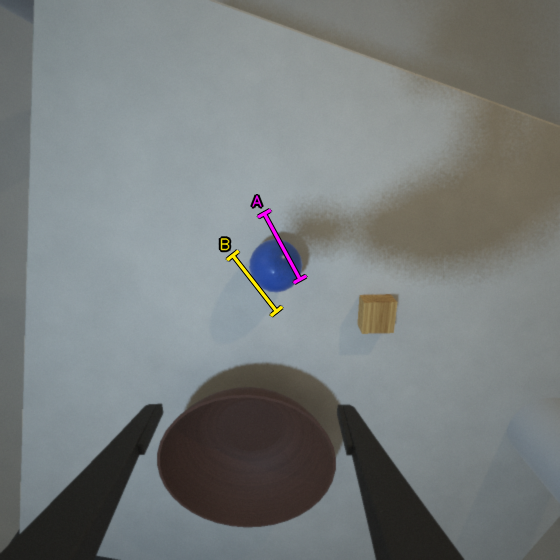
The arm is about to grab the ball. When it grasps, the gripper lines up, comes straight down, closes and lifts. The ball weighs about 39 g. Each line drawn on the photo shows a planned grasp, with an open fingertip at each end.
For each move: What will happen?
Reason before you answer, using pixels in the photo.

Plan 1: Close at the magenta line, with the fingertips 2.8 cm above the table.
Open fingertips: (264, 213) and (300, 279)
Way in: clear.
The fingers overlap it by 1.8 cm from their tips.
They meet a corner or a slope.
That's too steep for friction to hold.
Answer: It slips out as the fingers close.
